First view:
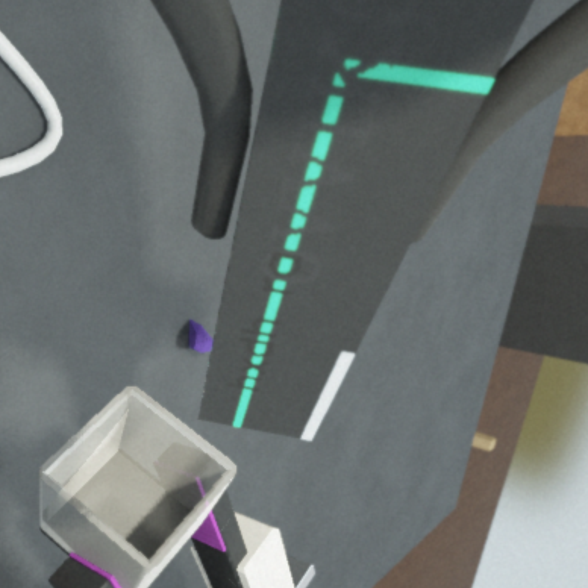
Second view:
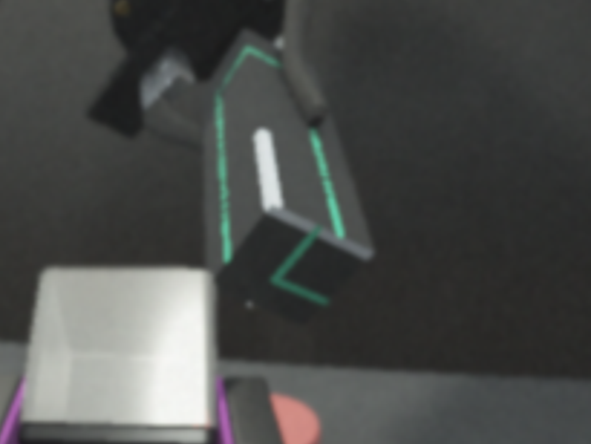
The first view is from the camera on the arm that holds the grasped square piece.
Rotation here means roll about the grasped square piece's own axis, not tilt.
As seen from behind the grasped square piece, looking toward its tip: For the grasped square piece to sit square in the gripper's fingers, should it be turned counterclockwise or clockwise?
counterclockwise
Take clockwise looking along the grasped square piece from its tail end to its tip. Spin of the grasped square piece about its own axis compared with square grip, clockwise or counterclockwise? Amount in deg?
clockwise, 11 deg
